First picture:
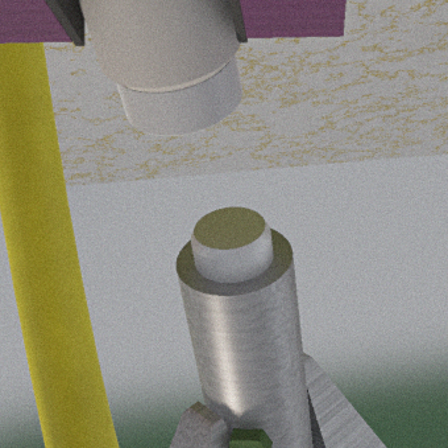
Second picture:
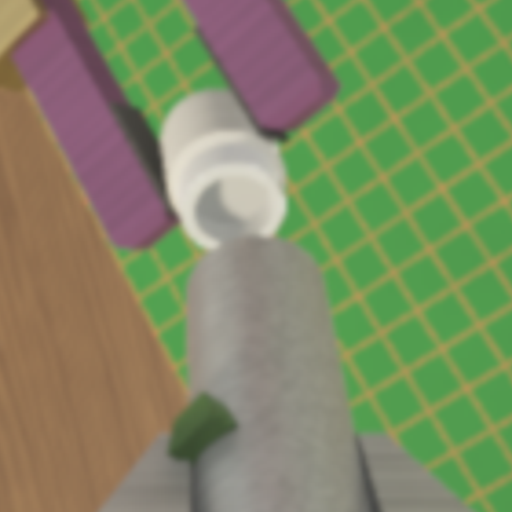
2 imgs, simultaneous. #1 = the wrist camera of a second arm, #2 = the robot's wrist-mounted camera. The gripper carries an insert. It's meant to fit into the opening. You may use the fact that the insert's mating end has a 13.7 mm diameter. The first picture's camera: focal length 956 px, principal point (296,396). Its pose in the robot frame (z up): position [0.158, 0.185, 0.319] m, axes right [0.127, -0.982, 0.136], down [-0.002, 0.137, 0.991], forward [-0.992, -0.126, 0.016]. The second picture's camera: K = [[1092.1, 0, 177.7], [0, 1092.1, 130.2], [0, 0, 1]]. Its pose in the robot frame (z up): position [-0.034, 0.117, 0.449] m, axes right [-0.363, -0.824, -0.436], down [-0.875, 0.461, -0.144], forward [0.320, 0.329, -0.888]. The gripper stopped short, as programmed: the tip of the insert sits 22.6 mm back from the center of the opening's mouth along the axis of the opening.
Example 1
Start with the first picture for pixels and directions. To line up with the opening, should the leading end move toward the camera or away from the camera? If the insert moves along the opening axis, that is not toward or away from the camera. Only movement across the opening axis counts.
Away
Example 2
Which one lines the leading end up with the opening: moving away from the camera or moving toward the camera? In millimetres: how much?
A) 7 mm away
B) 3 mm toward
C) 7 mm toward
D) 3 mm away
D
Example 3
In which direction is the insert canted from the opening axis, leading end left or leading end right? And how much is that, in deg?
Right, 4 degrees
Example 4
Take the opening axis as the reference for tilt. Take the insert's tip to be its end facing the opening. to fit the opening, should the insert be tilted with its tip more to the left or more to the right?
left
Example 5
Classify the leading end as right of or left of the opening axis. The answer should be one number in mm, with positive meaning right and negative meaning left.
2
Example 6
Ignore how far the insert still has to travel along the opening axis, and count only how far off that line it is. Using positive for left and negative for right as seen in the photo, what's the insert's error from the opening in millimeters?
-2 mm
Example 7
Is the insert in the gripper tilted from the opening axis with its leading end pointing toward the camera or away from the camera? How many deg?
Away, 3 degrees
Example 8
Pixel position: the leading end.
(229,227)
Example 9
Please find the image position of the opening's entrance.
(184,102)
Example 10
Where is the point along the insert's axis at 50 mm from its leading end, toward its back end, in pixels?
(261,428)
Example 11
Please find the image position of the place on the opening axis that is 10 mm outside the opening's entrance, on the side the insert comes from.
(199,157)
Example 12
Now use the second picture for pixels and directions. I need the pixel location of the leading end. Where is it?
(253,267)
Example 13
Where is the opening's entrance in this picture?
(233,209)
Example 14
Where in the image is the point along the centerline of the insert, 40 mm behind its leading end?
(273,460)
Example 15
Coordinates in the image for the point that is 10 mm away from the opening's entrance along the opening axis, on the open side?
(241,242)
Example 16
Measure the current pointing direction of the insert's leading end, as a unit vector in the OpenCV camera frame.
[0.00, -0.47, 0.88]
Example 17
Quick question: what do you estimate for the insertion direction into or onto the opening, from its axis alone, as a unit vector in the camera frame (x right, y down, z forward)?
[-0.09, -0.47, 0.88]
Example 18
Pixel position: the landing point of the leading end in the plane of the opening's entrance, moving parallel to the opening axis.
(233,191)
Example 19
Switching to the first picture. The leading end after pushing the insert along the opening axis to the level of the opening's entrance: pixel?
(200,110)
